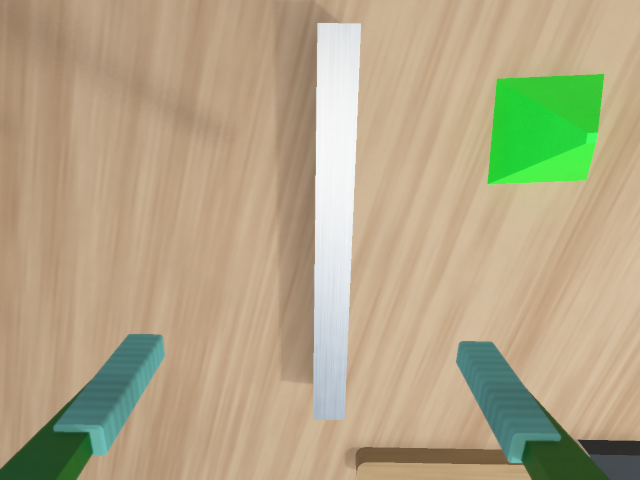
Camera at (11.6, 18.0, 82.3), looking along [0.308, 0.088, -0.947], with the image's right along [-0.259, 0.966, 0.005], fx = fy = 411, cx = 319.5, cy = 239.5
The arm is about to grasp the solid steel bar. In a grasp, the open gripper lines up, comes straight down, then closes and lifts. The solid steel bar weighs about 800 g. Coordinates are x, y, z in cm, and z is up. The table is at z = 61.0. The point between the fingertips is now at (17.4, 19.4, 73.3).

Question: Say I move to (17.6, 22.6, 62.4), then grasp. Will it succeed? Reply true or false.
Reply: true
